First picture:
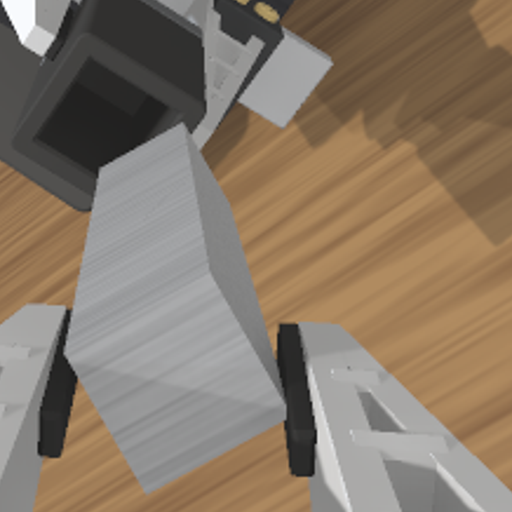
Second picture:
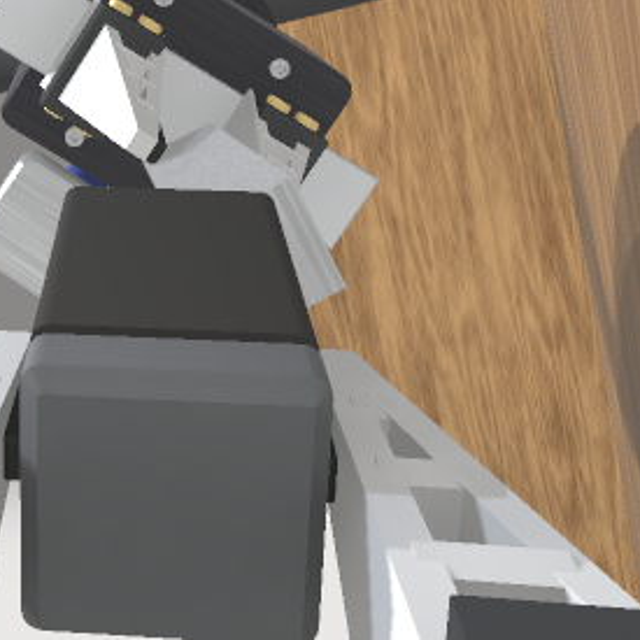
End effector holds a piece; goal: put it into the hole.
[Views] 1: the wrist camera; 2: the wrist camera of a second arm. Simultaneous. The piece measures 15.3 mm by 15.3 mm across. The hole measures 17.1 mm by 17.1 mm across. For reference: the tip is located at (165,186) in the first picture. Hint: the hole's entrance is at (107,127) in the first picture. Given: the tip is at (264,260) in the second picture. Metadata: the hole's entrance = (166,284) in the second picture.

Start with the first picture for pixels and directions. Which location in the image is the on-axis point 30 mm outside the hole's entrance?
(89,218)

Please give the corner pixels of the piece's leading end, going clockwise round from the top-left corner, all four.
(100,168), (183,122), (229,204), (146,249)

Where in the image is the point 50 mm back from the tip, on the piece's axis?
(172,304)

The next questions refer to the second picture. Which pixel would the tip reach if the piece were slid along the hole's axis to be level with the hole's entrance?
(270,281)

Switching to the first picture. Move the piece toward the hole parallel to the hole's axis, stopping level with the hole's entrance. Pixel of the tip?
(165,169)

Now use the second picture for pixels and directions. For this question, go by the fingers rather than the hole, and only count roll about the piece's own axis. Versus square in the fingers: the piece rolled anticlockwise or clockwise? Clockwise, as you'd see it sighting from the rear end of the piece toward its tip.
anticlockwise

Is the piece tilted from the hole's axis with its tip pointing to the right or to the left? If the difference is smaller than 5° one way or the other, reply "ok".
right

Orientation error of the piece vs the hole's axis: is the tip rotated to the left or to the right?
right

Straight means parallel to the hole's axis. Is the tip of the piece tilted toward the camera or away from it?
toward

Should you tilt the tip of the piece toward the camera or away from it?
away

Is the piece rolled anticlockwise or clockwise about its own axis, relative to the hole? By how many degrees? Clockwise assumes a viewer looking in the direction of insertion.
clockwise, 27°

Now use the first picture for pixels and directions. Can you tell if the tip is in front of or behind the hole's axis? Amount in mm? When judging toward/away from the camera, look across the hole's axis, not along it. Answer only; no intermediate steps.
behind, 6 mm
